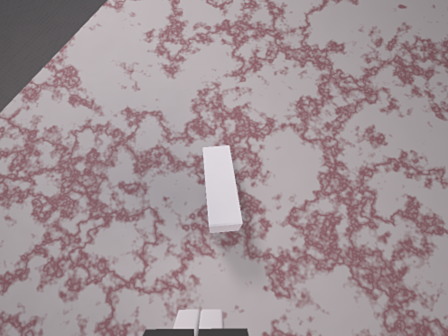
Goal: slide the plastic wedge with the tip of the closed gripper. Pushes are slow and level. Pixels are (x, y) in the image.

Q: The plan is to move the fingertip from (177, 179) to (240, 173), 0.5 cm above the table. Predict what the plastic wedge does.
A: It slides, and turns clockwise by about 45° (seen from above).
